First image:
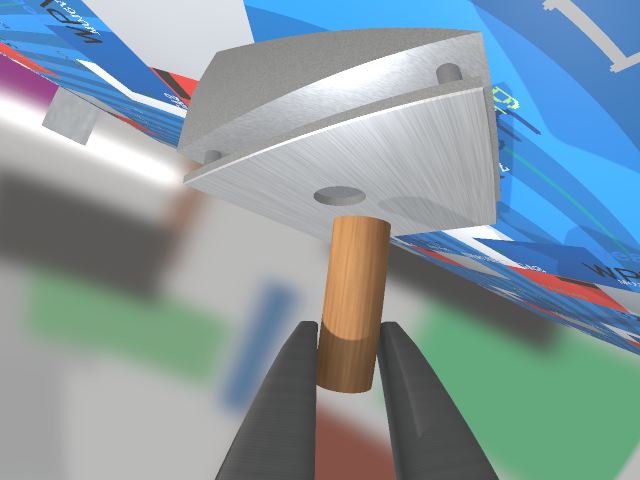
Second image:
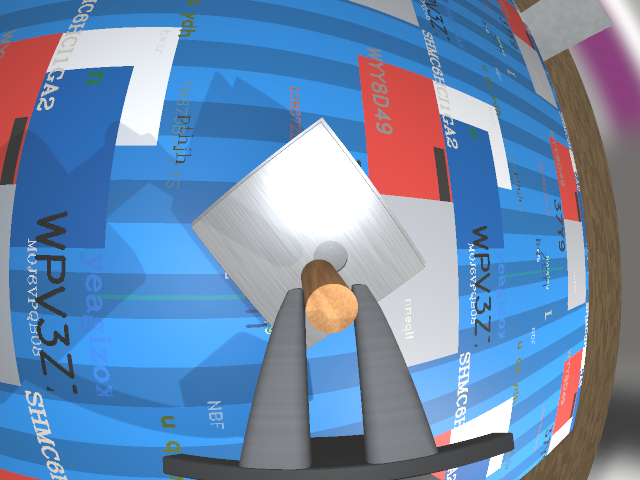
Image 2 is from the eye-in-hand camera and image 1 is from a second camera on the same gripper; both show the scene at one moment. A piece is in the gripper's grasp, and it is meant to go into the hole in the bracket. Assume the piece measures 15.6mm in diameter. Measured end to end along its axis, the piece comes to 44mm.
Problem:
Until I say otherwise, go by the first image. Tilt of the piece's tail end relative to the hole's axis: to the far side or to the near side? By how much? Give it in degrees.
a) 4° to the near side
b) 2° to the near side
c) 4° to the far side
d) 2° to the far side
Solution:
c

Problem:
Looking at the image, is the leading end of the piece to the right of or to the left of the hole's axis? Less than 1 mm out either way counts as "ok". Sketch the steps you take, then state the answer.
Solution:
Tip at (362, 223), hole at (339, 196)
Gap along the axis ≈ 9.9 mm
Pushed straight in, it lands at (361, 189)
Its miss has a component of 22.1 px right
Scale that way ≈ 3.45 px/mm
Offset = 22.1 / 3.45 = 6.4 mm
=> right

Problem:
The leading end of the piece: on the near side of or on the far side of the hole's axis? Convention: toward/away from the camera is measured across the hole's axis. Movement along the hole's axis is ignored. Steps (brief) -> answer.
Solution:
The first image: tip at (362, 223), hole at (339, 196)
The second image: tip at (318, 276), hole at (330, 257)
Let g be the gap along the axis, d the offset away from the first image's camera, and s the offset to the right in the first image
s ≈ 6.4 mm
In the first image it looks 7.1 mm out along the axis: 0.93 g + 0.37 d - 0.01 s = 7.1
In the second image it looks 7.7 mm out along the axis: 0.24 g - 0.97 d + 0.03 s = 7.7
Solving: g = 9.8 mm, d = -5.3 mm
=> near side

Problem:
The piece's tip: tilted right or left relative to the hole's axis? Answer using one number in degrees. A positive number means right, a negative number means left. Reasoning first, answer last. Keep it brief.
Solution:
Tip at (362, 223)
30 mm back along its center line: (349, 334)
If it were straight, that would be at (361, 336)
The difference has a component of 12.3 px left
At about 3.85 px/mm, that's 12.3 / 3.85 = 3.2 mm
Its tail end leans asin(3.2 / 30) = 6° that way, so its tip points right
=> 6

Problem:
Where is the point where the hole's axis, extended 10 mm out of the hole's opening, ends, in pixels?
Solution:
(339, 229)

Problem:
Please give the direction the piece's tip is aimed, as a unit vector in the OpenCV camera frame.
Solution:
[0.13, -0.98, 0.16]

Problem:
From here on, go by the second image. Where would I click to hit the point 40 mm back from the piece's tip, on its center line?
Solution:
(330, 305)

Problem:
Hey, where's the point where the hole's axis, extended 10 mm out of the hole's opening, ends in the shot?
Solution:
(331, 263)

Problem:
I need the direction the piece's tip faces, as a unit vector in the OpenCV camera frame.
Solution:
[-0.09, -0.10, 0.99]

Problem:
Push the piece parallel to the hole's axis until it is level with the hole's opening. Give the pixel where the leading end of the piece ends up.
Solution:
(318, 270)
